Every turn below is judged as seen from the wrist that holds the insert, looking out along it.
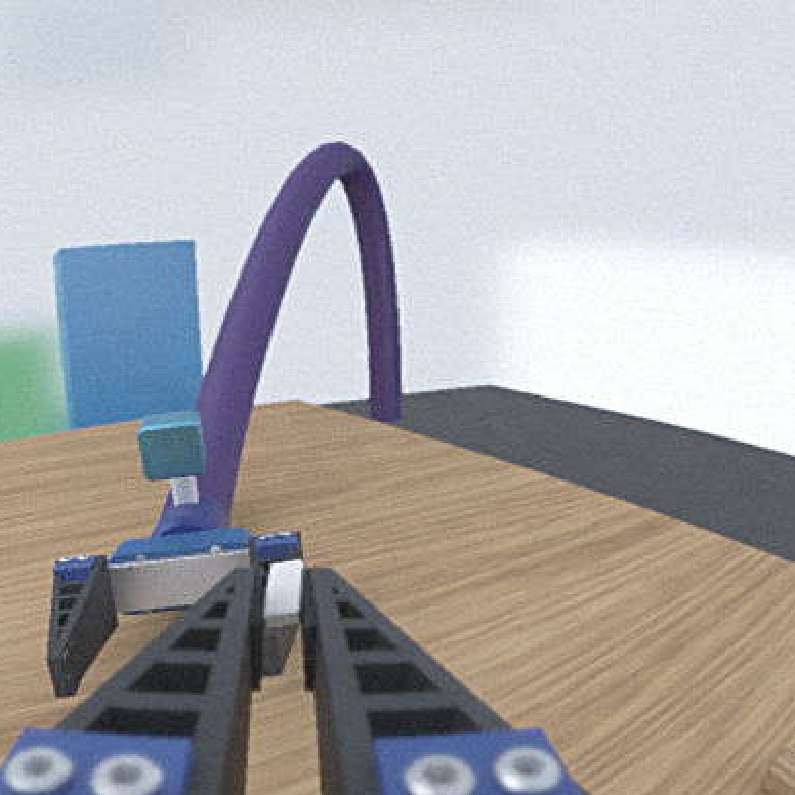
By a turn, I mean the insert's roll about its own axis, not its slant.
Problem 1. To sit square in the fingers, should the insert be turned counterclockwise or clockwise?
clockwise
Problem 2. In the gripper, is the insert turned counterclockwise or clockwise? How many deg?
11° counterclockwise
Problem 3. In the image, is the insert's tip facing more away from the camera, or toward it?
away
